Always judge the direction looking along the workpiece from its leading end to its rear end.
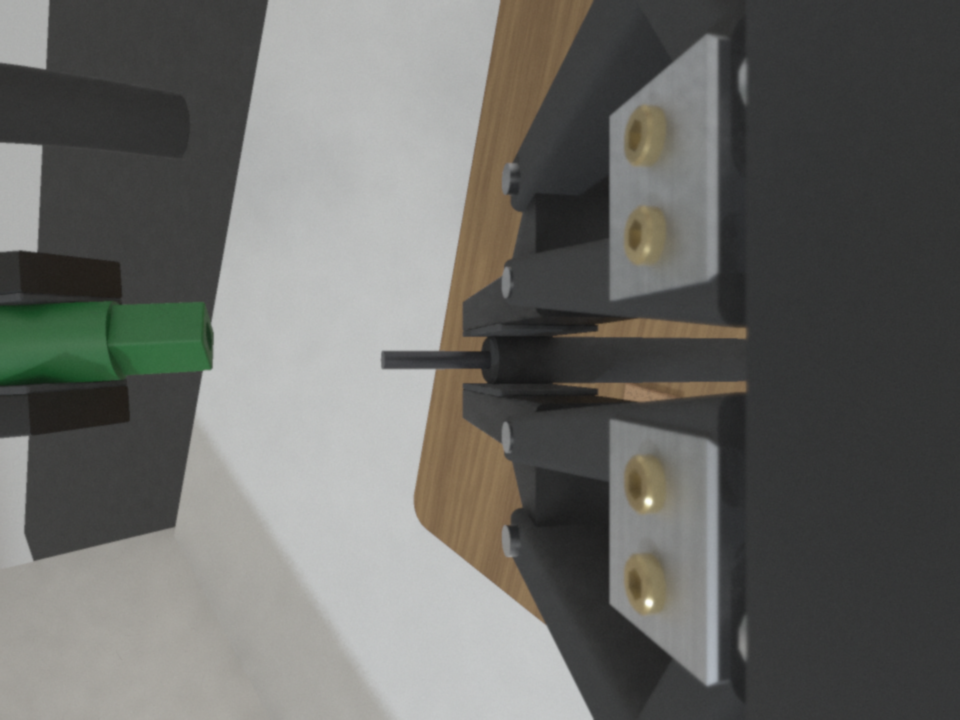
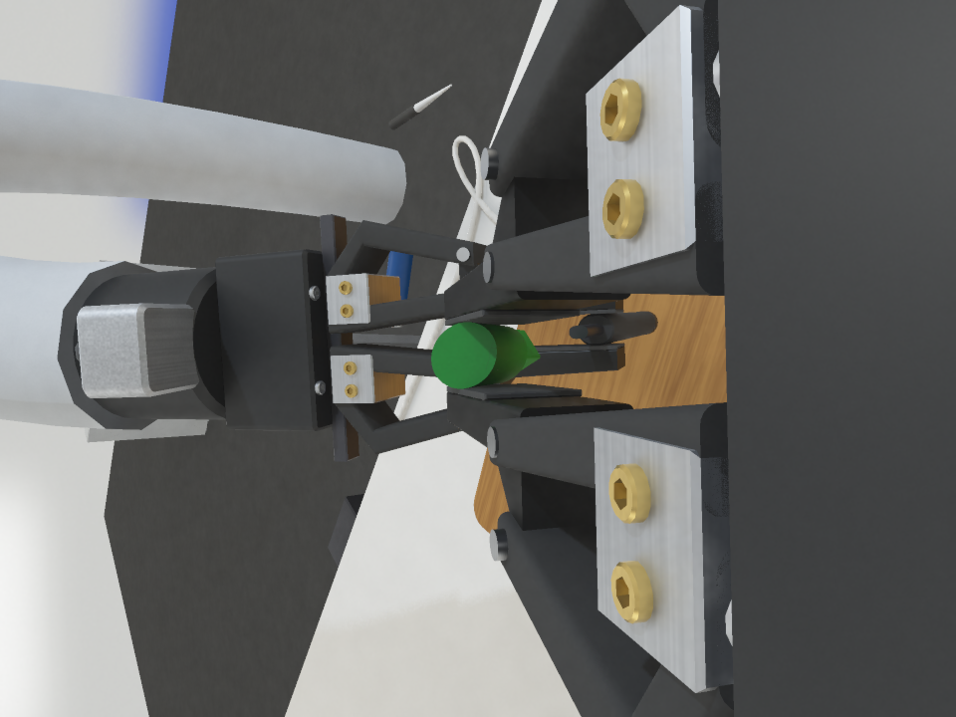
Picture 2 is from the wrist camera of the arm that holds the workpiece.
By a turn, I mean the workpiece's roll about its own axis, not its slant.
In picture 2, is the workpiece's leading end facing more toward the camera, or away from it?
Away

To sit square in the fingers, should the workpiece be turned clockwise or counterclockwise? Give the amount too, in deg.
31° counterclockwise
